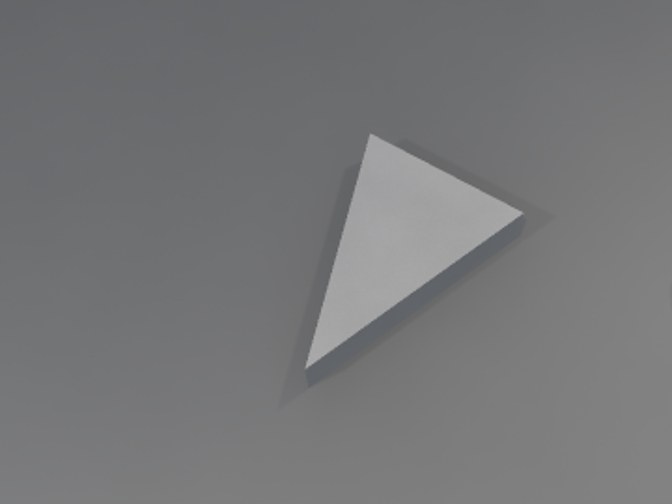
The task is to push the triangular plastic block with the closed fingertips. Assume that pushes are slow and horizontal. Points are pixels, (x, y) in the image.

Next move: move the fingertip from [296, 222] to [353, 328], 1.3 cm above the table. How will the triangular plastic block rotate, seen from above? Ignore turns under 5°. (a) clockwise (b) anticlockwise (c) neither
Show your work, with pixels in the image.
In the image, it goes mostly down.
The center of mass is at [401, 245]. Projected to the push's height, it's at [401, 240].
The push's line passes left of the center of mass.
Pushing down, left of the center of mass, turns it counterclockwise.
Answer: b
